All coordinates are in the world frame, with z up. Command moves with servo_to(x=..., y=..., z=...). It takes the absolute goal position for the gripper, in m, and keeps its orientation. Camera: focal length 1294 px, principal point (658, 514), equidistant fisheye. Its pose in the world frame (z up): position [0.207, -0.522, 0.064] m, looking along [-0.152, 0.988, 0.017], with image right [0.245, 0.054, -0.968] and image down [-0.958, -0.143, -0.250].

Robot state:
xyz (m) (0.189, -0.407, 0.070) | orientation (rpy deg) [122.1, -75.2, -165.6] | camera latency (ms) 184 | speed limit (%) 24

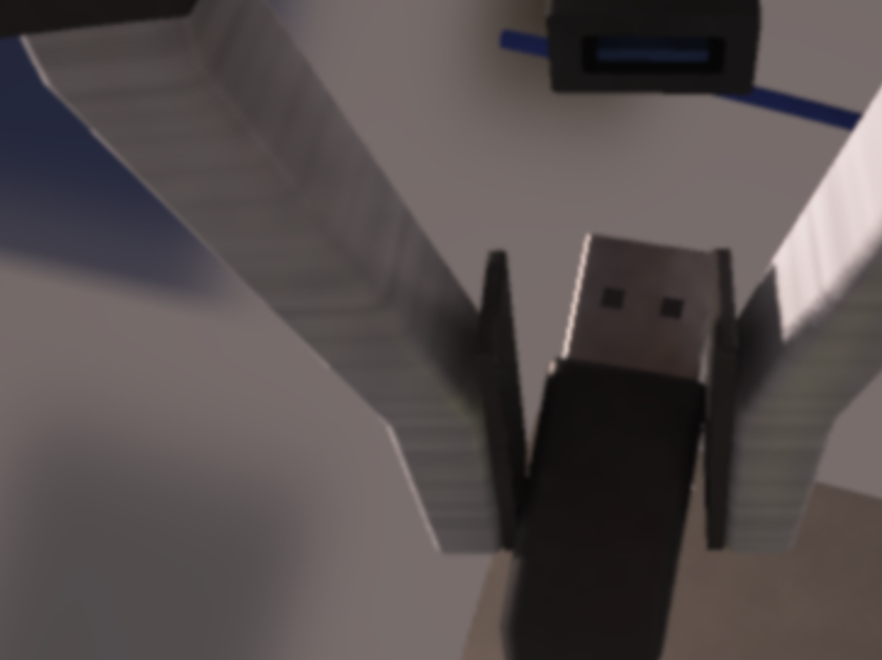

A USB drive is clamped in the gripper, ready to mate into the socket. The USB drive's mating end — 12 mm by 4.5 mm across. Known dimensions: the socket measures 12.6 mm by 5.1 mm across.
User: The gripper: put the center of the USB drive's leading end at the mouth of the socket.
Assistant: servo_to(x=0.205, y=-0.412, z=0.074)
